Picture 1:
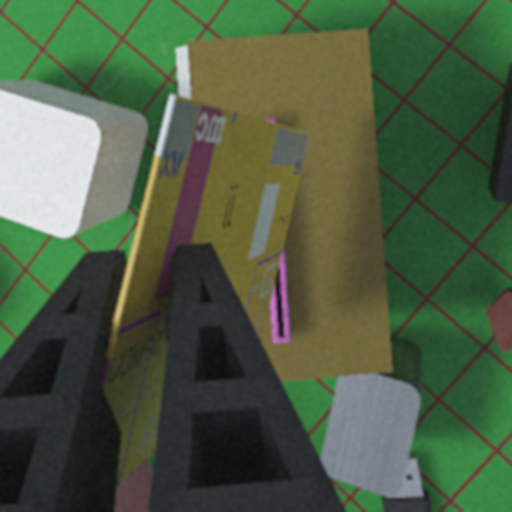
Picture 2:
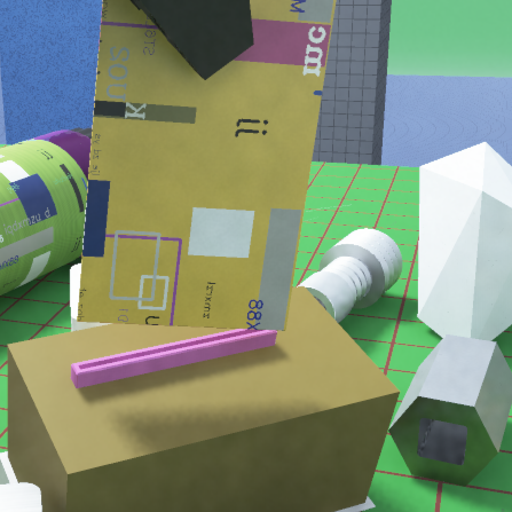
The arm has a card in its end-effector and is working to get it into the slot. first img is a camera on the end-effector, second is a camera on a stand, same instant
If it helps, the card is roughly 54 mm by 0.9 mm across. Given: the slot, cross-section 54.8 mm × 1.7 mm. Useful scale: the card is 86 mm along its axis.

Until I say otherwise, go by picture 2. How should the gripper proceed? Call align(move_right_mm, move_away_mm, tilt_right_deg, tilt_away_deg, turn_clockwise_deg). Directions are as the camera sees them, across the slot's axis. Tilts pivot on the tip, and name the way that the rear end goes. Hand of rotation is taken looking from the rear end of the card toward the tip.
align(-0.5, 1.9, 1, -17, -17)
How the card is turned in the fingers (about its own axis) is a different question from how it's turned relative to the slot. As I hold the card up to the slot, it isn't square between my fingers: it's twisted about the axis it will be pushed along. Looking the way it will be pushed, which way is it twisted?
Clockwise
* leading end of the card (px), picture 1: [283, 239]
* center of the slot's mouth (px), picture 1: [274, 231]
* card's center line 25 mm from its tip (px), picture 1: [255, 251]
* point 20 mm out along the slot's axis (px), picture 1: [277, 249]
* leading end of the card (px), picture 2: [182, 326]
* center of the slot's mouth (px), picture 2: [177, 346]
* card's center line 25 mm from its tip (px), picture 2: [193, 231]
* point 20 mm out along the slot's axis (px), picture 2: [185, 284]
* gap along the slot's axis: 8 mm
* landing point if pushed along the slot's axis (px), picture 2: [179, 351]
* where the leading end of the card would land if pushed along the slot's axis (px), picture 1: [281, 232]
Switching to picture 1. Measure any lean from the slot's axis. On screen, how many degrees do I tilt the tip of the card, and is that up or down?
7°, up
